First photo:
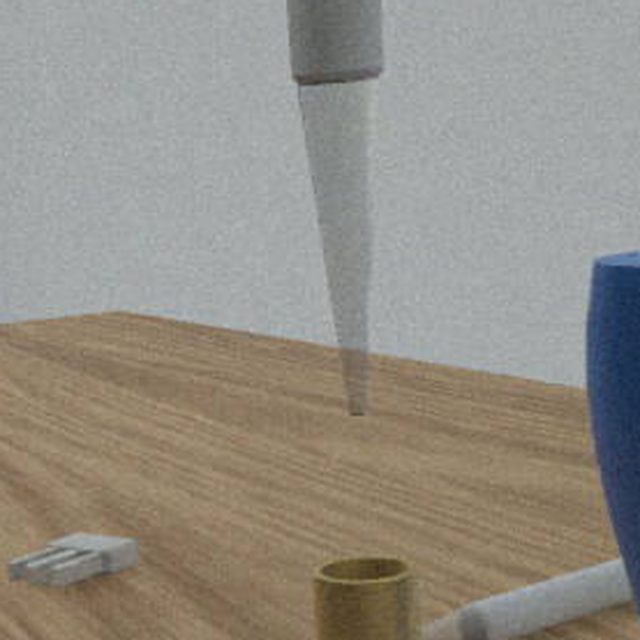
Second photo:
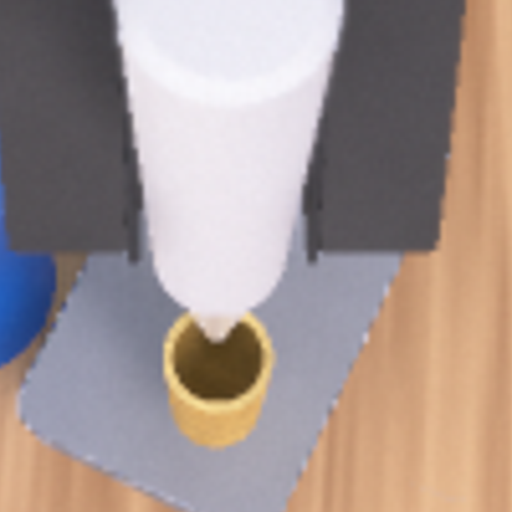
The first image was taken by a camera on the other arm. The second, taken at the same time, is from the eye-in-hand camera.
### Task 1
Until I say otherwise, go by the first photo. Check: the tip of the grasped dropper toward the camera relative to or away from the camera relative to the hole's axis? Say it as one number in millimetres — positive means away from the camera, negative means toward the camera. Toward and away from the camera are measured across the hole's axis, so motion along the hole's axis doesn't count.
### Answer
0.4
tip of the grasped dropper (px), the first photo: (357, 414)
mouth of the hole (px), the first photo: (364, 569)
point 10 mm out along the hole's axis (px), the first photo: (360, 499)
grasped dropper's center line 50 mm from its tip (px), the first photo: (335, 38)
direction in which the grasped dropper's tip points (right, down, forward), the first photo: [0.08, 0.98, 0.19]
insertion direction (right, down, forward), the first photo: [0.08, 0.98, 0.19]
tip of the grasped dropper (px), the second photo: (215, 332)
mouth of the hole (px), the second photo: (217, 357)
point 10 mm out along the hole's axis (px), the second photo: (218, 346)
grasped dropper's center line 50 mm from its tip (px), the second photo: (219, 239)
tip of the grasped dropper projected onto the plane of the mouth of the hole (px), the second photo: (214, 359)
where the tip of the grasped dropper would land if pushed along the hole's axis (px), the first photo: (366, 568)
